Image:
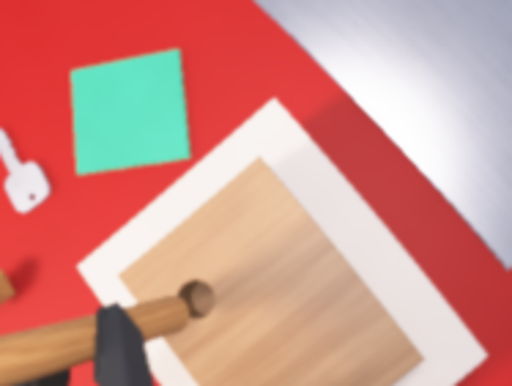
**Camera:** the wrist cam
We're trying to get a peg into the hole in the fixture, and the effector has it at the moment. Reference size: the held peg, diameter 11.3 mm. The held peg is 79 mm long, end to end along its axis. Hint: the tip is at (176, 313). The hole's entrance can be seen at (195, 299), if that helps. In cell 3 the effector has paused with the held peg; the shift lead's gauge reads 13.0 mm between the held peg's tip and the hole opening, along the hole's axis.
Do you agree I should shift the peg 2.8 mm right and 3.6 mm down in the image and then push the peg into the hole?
Not yet. That move goes the wrong way. Tilt the peg's rear end 17° right and 6° up in the image, pivoting on its tip. Shift the peg 2.8 mm right and 3.6 mm up in the image. Then guide it straight in.
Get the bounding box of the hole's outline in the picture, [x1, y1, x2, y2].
[176, 279, 215, 319]
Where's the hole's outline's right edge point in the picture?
(215, 299)
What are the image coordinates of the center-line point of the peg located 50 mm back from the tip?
(62, 346)
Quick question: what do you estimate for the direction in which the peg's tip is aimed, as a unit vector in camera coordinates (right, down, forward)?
[0.59, 0.03, 0.80]
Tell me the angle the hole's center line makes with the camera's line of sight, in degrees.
14°
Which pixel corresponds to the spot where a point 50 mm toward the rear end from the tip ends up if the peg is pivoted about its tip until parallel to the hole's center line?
(114, 325)
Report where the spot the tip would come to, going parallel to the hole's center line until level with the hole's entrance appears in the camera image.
(187, 310)
